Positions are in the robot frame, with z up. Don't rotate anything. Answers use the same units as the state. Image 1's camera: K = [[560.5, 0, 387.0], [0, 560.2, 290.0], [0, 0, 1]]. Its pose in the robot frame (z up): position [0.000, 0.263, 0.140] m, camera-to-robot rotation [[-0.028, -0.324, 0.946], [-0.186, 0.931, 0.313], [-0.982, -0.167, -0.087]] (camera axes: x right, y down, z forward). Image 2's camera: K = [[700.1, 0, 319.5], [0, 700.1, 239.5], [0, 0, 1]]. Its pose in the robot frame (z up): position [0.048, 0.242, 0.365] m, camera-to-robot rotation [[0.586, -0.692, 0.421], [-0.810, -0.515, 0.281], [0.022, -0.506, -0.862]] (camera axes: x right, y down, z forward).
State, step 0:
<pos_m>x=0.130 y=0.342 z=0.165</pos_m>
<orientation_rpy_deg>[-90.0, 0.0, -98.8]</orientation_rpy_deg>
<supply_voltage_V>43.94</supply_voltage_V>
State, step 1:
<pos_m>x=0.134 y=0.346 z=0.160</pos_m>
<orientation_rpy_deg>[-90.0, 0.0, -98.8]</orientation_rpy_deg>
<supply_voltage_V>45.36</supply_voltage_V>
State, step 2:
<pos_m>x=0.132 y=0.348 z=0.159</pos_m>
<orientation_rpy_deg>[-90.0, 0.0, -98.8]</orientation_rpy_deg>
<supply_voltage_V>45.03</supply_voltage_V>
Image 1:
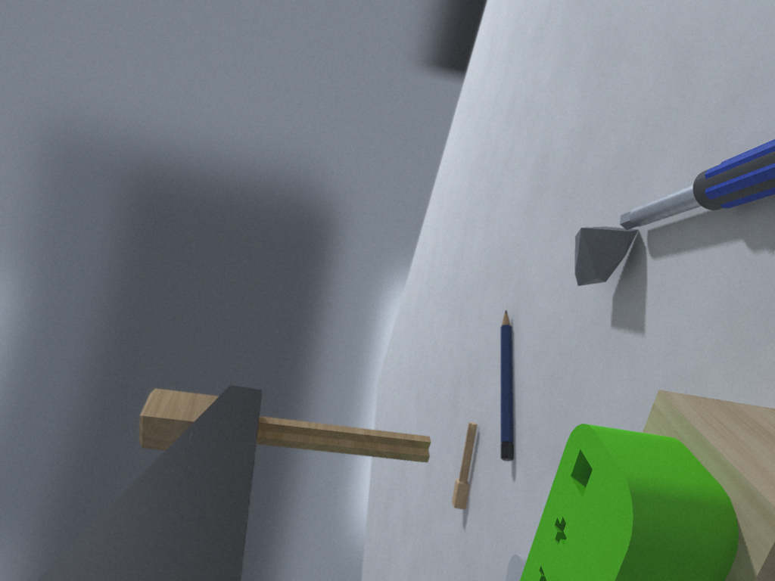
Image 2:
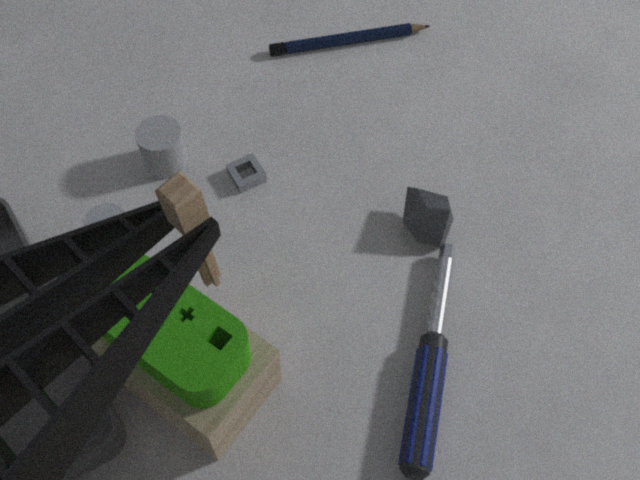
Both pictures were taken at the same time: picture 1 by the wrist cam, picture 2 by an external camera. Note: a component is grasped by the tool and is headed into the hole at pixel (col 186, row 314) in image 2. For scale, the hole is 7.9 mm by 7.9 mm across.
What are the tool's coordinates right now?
x=0.132 y=0.348 z=0.159
